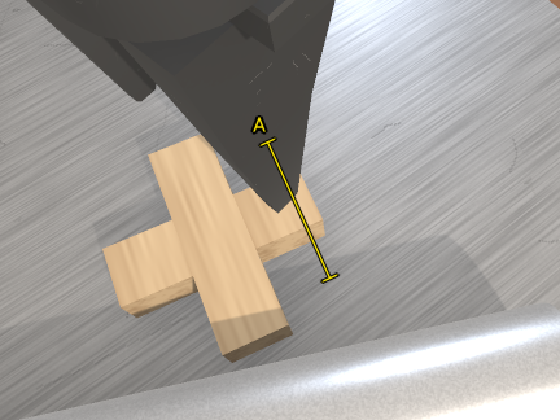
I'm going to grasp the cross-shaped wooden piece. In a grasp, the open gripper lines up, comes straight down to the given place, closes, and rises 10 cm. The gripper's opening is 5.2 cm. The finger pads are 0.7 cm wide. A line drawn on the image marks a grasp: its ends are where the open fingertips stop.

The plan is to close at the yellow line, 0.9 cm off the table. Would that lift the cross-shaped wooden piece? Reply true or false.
true
